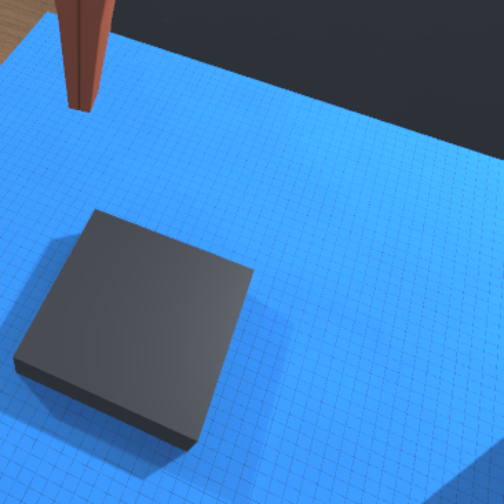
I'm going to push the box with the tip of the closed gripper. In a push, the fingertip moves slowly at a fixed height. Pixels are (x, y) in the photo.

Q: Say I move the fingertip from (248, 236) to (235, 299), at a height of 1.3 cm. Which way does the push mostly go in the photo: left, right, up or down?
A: down

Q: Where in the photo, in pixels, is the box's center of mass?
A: (137, 320)

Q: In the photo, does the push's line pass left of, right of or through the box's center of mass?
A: Right of it

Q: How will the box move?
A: It slides, and turns clockwise by about 15° (seen from above).
